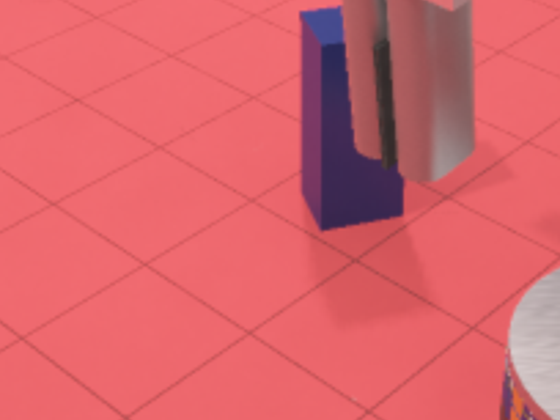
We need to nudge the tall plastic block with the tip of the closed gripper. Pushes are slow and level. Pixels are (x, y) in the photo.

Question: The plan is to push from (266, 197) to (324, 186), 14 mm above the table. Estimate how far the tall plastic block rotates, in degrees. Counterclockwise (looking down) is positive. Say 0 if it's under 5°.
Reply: 28
